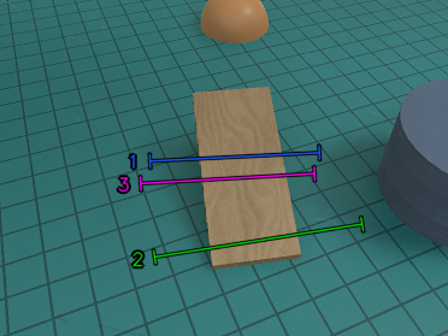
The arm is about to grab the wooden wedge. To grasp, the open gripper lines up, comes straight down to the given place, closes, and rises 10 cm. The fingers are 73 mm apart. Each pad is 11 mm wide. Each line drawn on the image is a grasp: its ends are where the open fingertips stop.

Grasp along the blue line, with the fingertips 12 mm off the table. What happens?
It's held firmly, and lifts cleanly.
